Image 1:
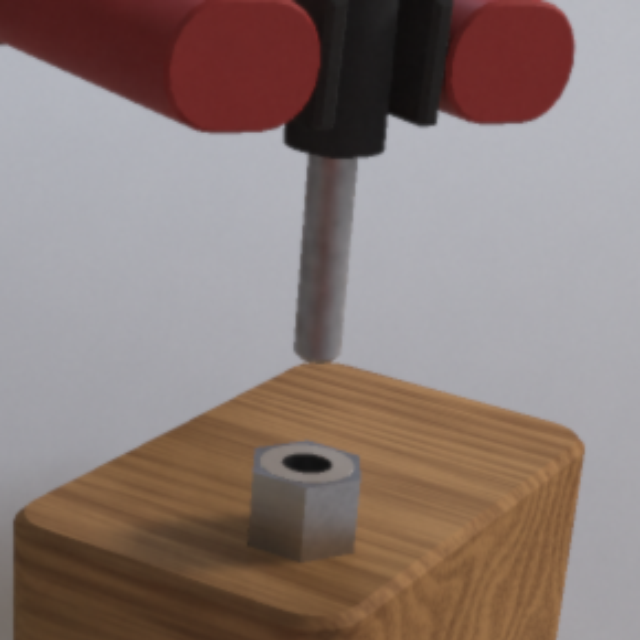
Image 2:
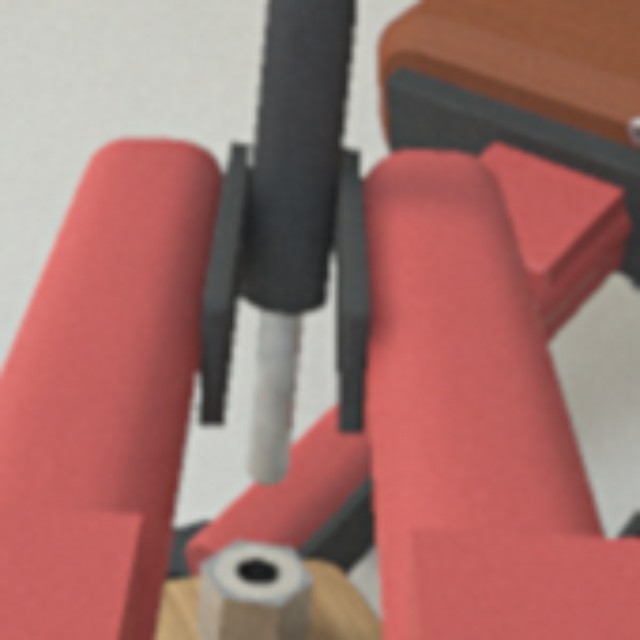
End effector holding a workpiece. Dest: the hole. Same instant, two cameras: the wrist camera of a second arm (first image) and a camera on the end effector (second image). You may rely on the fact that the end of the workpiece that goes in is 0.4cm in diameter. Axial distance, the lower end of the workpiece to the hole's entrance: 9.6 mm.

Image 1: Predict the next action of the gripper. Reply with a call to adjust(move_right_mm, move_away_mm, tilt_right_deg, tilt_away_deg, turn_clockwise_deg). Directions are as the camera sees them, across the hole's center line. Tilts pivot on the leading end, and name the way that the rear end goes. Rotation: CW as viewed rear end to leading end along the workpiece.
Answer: adjust(-0.1, -0.1, 0, 0, 0)

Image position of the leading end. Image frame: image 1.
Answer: [316, 357]

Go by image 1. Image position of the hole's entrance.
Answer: [307, 463]

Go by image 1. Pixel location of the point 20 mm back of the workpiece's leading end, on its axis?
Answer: [336, 119]

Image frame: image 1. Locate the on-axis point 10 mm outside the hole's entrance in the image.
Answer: [315, 354]

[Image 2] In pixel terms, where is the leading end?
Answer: [266, 477]

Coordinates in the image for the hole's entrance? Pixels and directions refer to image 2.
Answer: [257, 572]

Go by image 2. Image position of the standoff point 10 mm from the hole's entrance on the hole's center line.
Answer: [267, 474]

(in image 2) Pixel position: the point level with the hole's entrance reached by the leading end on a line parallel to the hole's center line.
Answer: [256, 571]

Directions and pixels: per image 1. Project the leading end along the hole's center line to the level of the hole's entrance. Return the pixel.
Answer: [308, 463]
